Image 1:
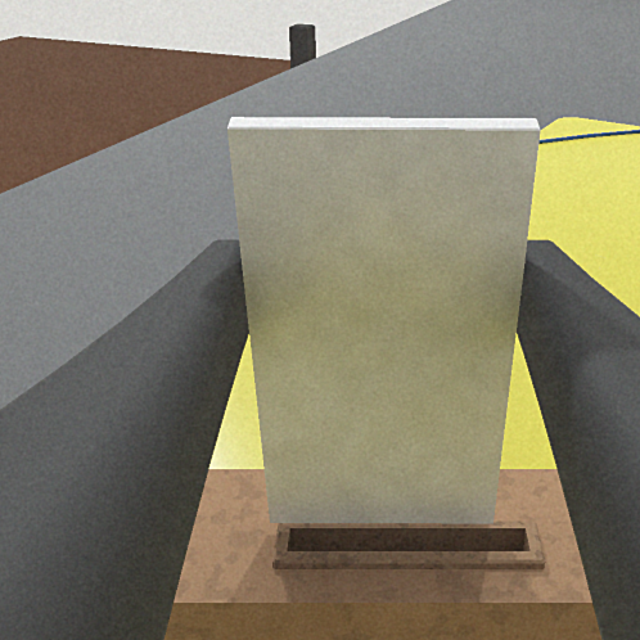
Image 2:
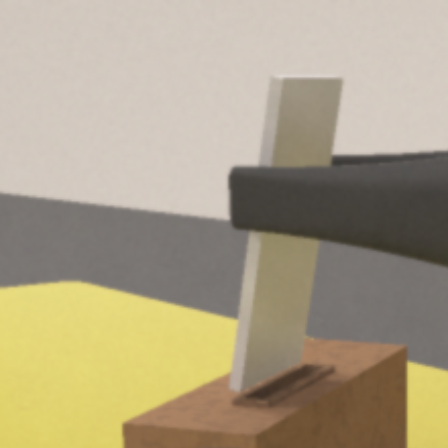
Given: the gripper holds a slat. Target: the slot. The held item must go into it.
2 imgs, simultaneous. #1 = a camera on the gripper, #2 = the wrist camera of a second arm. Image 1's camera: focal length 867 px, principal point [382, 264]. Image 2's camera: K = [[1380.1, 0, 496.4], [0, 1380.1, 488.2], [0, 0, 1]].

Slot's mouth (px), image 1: [408, 539]
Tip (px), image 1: [381, 516]
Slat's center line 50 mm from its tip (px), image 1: [383, 243]
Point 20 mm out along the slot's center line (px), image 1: [409, 429]
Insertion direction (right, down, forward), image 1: [0.00, 0.91, 0.42]
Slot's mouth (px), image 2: [286, 380]
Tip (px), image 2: [266, 375]
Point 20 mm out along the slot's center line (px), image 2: [283, 293]
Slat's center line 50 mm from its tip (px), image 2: [298, 152]
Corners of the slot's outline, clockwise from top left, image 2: [242, 397], [306, 364], [325, 365], [263, 399]
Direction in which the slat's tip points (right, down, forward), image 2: [-0.19, 0.93, 0.33]
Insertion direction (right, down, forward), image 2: [-0.02, 0.96, 0.30]
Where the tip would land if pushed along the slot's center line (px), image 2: [266, 383]
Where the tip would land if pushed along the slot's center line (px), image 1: [381, 525]

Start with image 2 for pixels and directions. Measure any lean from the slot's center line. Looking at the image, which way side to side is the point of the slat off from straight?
Left

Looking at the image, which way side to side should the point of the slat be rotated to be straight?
Right

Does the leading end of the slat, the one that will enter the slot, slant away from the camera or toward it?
away

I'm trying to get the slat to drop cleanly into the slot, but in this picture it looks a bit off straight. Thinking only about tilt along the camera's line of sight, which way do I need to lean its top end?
Away from the camera

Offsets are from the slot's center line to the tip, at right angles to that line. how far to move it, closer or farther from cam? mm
farther, 2 mm

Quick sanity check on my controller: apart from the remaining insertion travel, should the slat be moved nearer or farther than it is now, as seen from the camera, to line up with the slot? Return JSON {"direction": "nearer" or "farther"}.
{"direction": "farther"}

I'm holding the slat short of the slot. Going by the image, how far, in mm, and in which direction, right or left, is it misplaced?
4 mm, left

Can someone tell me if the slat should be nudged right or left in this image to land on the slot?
It should be nudged right.

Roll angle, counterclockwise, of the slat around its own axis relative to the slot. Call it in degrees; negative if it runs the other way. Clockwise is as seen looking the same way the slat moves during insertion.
0.0
